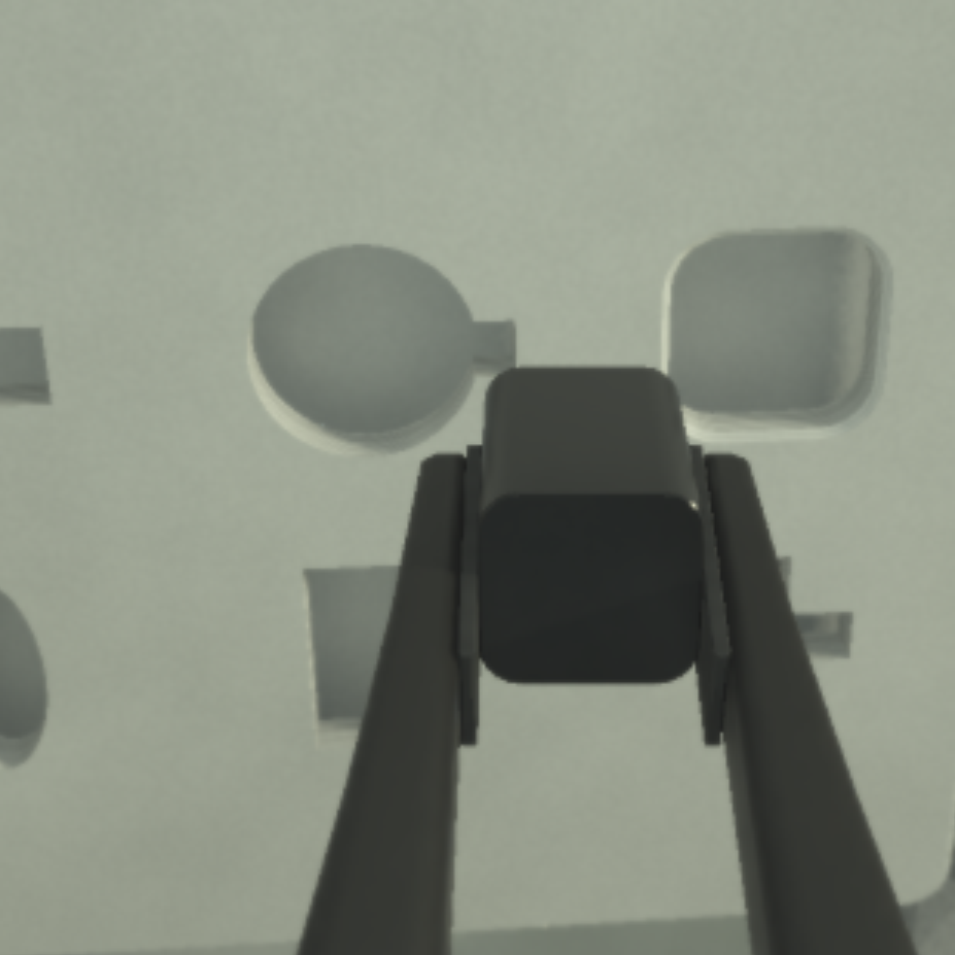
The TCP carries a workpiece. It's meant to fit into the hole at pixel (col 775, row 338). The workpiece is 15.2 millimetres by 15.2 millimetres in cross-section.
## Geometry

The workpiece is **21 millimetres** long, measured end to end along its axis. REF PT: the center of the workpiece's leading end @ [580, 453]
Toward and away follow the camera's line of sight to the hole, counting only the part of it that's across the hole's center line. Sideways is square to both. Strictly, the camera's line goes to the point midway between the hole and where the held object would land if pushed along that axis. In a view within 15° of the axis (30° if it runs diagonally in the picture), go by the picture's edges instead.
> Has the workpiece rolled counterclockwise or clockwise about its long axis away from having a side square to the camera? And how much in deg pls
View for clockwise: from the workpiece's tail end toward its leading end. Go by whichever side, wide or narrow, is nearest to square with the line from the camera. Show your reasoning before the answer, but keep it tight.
Across its leading end, its midline runs from [485, 453] to [676, 453]
Square to the camera, that would run from [485, 460] to [676, 447]
So it's rolled about 4° clockwise
So: Clockwise, 4 degrees
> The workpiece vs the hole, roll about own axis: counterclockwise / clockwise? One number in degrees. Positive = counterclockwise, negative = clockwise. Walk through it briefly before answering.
Across its leading end, its midline runs from [485, 453] to [676, 453]
Matched to the hole, that would run from [485, 454] to [676, 452]
So it's rolled about 1° clockwise
So: -1
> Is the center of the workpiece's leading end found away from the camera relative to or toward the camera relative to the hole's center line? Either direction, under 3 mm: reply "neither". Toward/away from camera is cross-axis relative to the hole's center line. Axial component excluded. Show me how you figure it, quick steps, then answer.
Leading end at [580, 453], hole at [775, 338]
Gap along the axis ≈ 24.1 mm
Pushed straight in, it lands at [553, 337]
Its miss has a component of 82.2 px toward the camera
Scale that way ≈ 9.78 px/mm
Offset = 82.2 / 9.78 = 8.4 mm
So: Toward
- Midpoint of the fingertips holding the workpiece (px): [583, 489]
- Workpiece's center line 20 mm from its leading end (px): [590, 585]
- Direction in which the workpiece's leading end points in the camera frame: [0.00, -0.41, 0.91]
